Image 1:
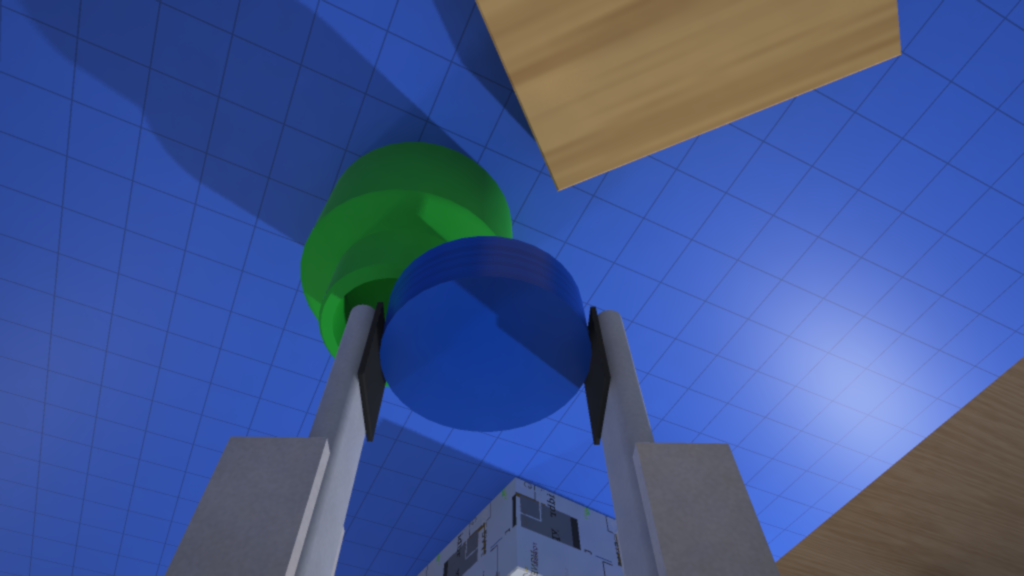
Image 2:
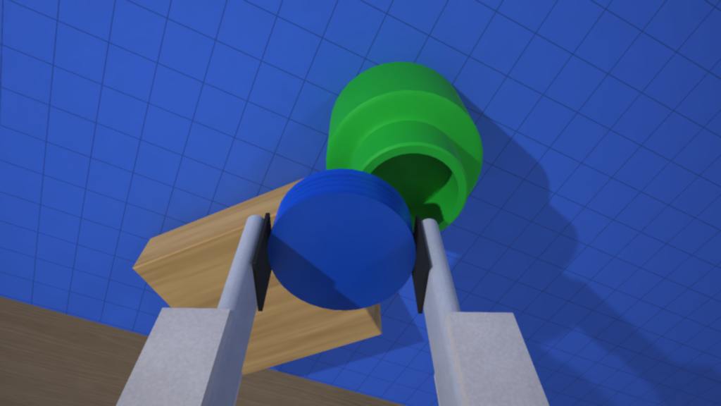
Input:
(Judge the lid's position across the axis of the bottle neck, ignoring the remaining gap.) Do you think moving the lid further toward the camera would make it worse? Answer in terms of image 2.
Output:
No

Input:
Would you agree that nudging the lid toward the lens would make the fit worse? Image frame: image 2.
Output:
No

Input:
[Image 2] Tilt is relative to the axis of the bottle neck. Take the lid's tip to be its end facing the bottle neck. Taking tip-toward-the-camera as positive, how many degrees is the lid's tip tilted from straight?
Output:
-2.7 degrees

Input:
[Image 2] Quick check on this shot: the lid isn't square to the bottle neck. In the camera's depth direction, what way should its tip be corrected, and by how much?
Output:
Toward the camera, 2.7°

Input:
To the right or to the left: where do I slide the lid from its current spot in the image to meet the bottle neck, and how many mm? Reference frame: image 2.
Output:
To the right, 24.7 mm
